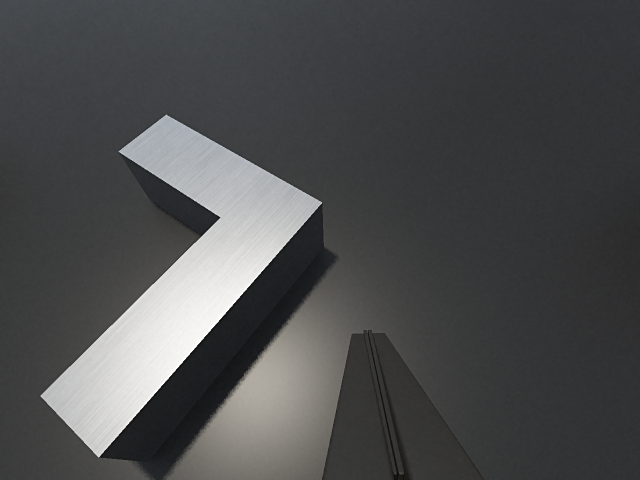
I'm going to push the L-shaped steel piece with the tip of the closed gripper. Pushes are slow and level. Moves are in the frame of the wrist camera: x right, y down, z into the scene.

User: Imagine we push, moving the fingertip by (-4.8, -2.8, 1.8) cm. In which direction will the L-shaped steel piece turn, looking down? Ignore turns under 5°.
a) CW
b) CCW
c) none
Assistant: c
